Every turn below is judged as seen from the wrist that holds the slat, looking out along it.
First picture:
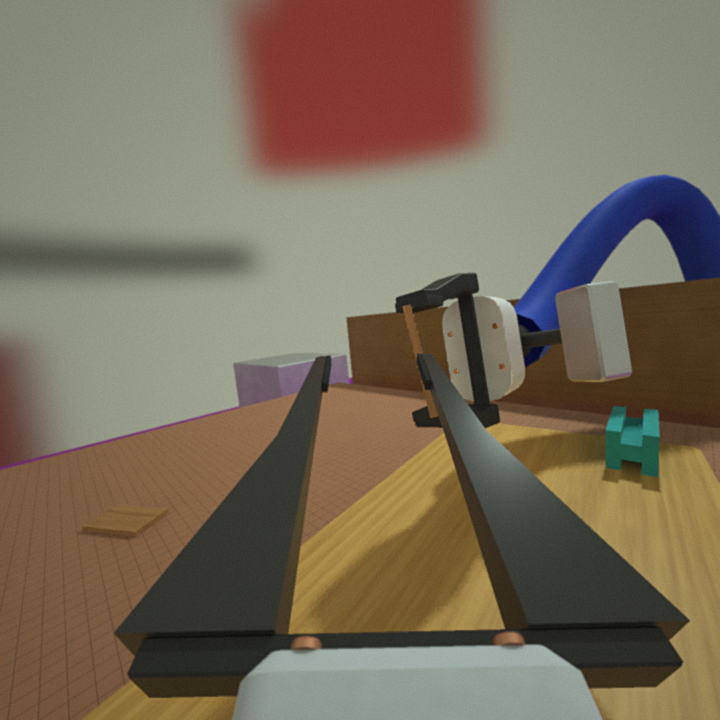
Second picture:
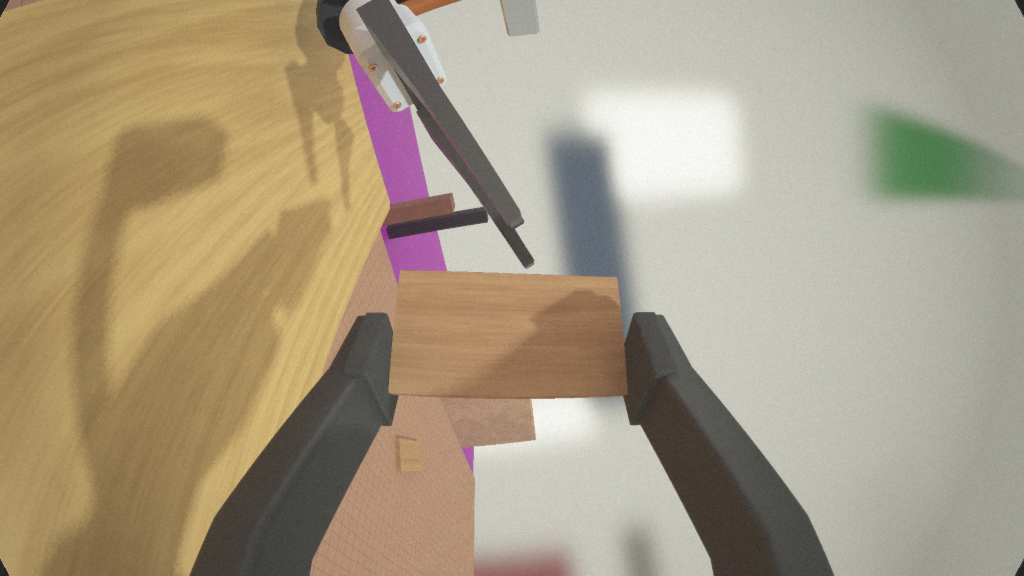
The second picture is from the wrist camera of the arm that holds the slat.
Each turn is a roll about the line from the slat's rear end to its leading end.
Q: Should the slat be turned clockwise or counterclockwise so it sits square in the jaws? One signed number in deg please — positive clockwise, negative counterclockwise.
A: -5
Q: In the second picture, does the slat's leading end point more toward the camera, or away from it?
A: Away
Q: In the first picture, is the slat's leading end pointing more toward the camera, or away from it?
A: Toward
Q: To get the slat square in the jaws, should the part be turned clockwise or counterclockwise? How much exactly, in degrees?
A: Counterclockwise, 5 degrees
